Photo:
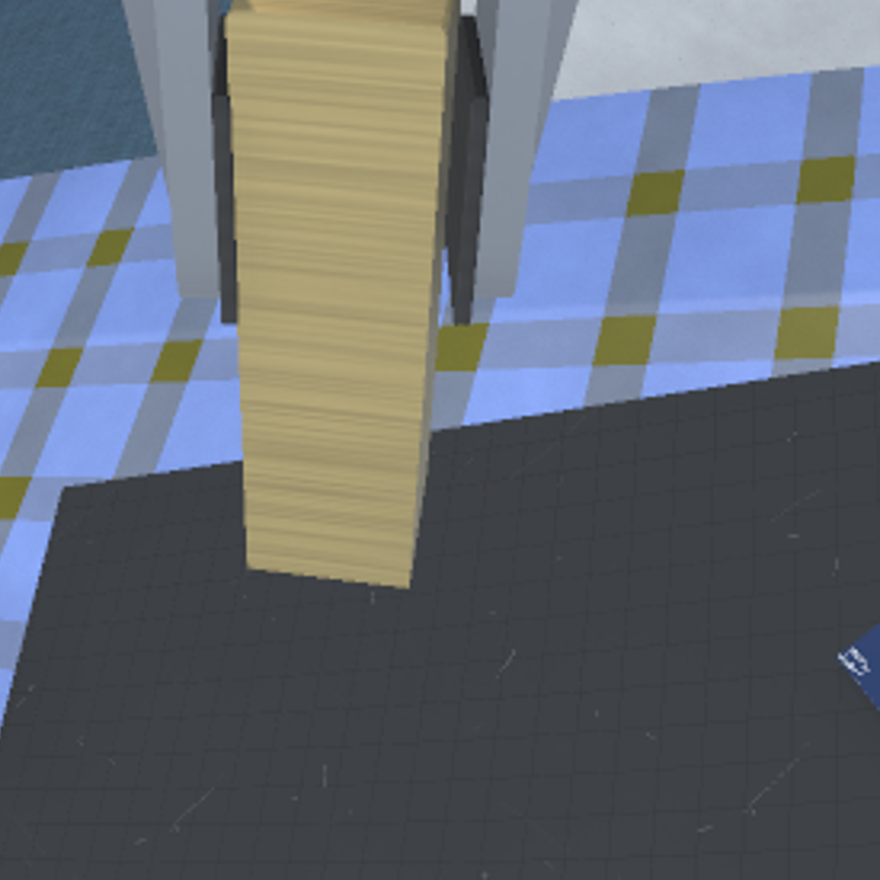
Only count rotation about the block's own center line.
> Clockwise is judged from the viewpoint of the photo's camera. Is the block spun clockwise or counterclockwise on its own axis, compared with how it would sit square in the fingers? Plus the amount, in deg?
Clockwise, 9°
